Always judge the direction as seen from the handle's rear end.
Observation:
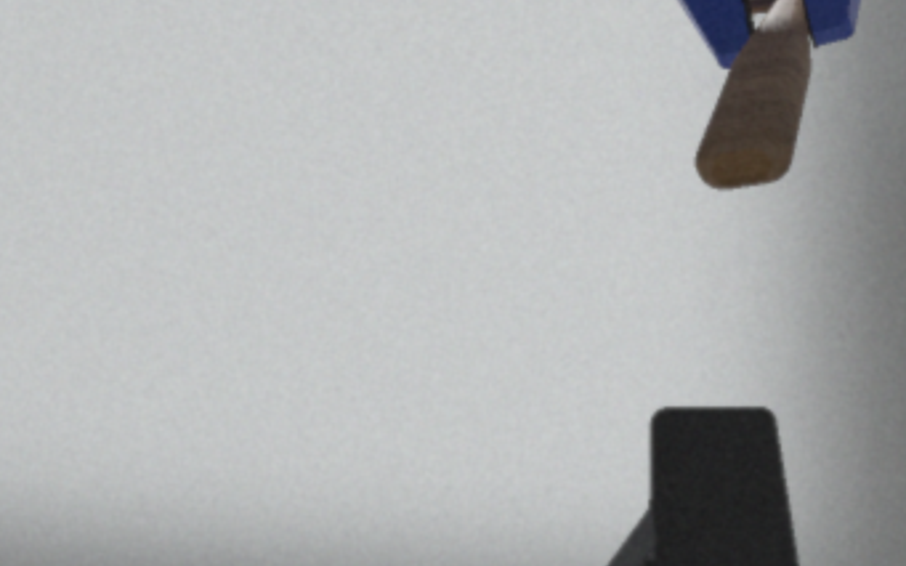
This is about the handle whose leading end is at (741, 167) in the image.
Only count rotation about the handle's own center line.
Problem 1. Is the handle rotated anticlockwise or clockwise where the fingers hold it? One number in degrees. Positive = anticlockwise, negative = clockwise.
4

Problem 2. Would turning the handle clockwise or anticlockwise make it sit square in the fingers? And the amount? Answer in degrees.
Clockwise, 4°
